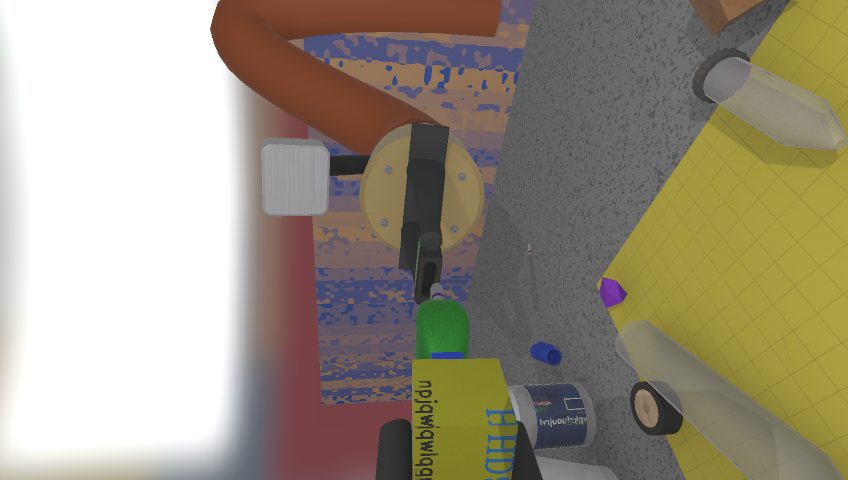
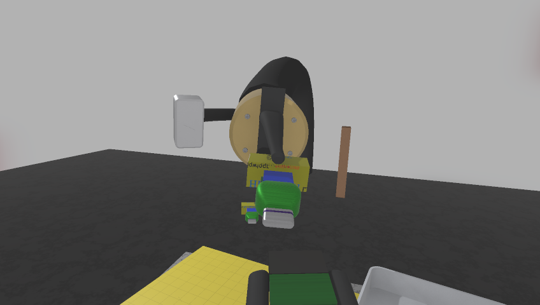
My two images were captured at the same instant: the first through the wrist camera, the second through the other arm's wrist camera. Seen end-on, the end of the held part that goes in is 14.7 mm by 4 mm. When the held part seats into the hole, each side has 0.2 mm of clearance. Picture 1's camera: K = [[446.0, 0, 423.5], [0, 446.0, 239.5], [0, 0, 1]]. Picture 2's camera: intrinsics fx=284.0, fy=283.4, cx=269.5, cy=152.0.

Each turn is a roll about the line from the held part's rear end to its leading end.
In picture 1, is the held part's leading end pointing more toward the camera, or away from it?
away
